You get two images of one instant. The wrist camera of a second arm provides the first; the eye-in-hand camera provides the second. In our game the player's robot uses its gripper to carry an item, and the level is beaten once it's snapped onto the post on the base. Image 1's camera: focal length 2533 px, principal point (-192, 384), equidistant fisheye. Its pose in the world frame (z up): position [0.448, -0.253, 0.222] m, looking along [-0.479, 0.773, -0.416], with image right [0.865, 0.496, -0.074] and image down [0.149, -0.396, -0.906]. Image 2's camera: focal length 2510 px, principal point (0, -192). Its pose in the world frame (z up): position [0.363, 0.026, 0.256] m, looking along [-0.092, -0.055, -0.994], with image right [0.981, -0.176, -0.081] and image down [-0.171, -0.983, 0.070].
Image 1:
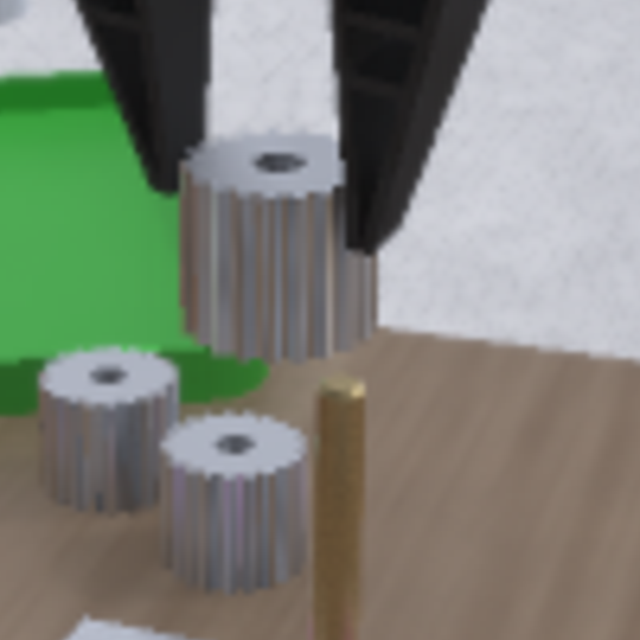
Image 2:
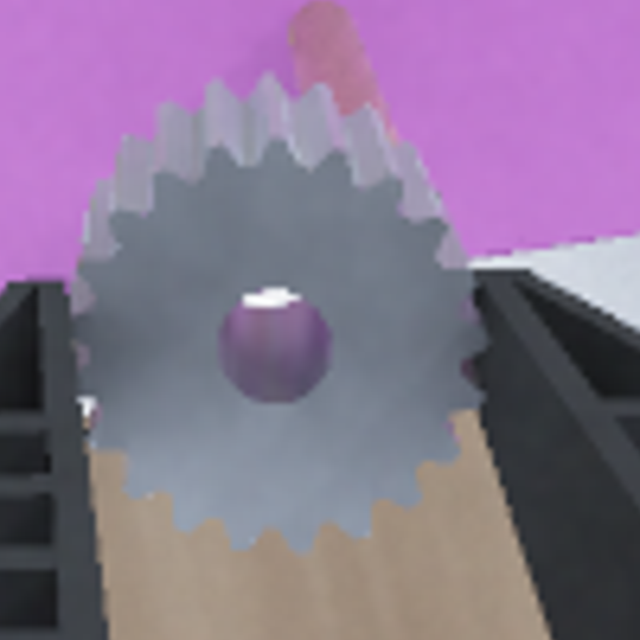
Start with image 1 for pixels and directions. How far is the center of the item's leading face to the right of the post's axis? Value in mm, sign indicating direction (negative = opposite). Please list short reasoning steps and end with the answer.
Leading end at (279, 323), post at (341, 382)
Gap along the axis ≈ 7.0 mm
Pushed straight on, it lands at (278, 381)
Its miss has a component of 62.3 px to the left
Scale that way ≈ 8.92 px/mm
Offset = 62.3 / 8.92 = 7.0 mm
Final answer: -7.0
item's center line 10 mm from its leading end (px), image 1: (279, 239)
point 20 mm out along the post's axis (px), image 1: (343, 215)
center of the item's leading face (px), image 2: (265, 256)
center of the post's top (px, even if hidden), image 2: (364, 179)
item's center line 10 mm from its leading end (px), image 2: (270, 301)
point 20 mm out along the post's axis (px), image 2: (388, 260)
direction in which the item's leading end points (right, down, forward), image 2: [0.08, -0.07, 0.99]
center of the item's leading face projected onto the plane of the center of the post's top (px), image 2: (262, 228)
